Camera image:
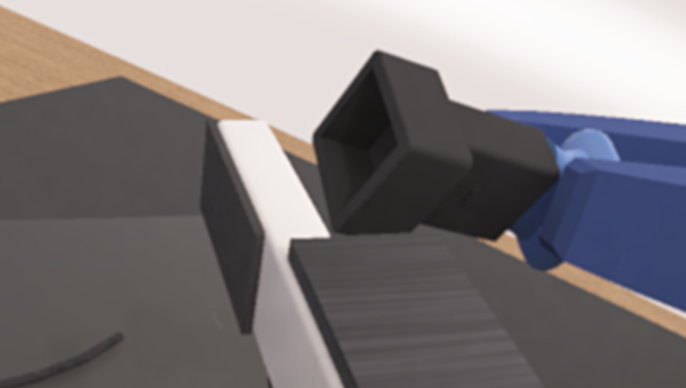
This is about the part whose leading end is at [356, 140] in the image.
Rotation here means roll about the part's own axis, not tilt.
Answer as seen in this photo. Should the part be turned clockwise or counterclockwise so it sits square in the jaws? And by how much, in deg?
29.5 degrees counterclockwise
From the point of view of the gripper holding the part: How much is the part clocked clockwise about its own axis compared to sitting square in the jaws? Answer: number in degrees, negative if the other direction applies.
-29.5
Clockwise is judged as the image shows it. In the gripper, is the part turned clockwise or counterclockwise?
clockwise
